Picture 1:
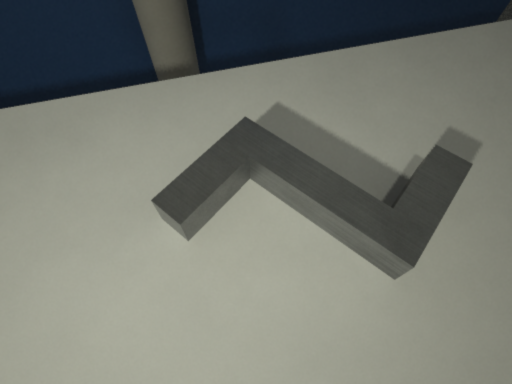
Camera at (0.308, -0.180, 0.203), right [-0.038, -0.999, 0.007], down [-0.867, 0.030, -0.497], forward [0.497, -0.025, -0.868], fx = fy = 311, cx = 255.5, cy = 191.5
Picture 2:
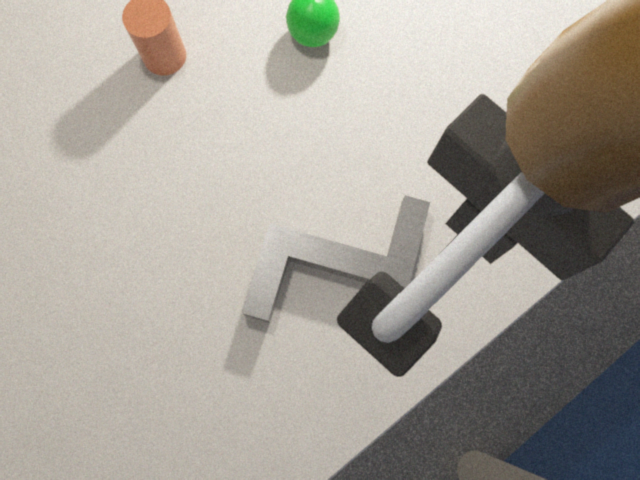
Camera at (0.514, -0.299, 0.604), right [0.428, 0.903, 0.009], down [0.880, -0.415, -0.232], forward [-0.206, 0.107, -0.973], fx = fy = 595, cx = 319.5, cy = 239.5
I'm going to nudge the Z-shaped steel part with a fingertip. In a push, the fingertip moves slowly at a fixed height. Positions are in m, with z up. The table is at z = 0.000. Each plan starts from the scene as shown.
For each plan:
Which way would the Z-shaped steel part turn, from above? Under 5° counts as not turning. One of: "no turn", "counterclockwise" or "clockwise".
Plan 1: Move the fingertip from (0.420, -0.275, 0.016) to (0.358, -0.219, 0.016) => clockwise
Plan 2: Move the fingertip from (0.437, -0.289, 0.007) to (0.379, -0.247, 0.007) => clockwise
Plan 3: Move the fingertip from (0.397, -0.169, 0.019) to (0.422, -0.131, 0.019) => clockwise
